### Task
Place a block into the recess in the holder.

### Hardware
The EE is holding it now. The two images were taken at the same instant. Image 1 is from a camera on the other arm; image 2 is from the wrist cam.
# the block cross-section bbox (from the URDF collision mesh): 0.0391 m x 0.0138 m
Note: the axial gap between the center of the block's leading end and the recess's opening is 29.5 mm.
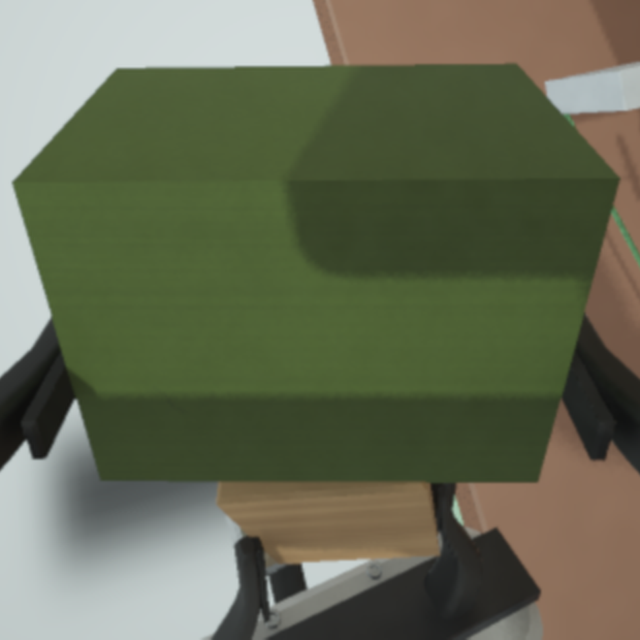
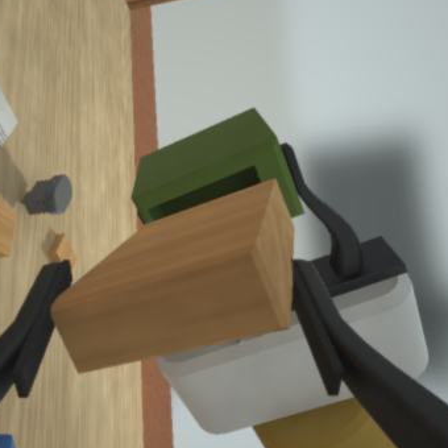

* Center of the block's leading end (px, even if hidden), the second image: (216, 224)

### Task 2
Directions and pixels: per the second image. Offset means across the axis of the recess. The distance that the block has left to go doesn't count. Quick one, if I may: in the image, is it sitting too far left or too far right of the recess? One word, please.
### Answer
right

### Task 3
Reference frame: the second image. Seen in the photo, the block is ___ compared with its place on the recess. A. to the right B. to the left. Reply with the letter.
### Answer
A
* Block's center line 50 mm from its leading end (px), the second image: (156, 316)

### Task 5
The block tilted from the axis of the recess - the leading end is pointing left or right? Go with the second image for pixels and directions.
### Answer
Right

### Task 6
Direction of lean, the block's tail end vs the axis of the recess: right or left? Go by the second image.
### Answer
Left
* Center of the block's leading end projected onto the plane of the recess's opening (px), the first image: (315, 341)

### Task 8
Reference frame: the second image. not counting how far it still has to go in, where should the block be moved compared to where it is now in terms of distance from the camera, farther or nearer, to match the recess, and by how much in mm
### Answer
farther, 8.4 mm
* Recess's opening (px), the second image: (207, 205)

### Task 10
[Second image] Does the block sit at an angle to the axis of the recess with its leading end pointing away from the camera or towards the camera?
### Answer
Away

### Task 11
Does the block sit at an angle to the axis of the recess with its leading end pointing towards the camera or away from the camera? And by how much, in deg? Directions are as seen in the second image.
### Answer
Away, 14°
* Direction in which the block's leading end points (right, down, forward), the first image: [-0.20, -0.68, -0.70]
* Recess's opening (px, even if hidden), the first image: (338, 378)

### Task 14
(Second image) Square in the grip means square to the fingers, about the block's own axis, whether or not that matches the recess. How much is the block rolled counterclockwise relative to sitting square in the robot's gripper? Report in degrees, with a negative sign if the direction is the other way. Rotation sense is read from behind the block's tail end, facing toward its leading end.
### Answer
23
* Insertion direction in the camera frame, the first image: [-0.02, -0.87, -0.48]
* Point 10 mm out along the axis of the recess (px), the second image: (209, 218)
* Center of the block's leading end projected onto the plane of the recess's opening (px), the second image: (208, 182)
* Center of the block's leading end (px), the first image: (317, 456)
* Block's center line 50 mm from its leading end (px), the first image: (355, 527)
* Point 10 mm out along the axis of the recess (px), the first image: (337, 422)
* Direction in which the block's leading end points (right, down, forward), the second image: [0.30, -0.23, 0.93]

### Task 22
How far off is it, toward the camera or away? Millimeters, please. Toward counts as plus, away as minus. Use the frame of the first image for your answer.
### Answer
-7.8 mm

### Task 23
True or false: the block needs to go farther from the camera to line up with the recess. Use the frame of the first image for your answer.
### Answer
False
